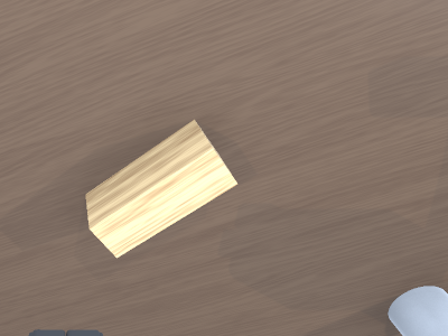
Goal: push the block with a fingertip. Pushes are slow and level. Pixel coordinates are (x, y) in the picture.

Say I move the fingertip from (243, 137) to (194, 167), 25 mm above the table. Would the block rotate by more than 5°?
No.
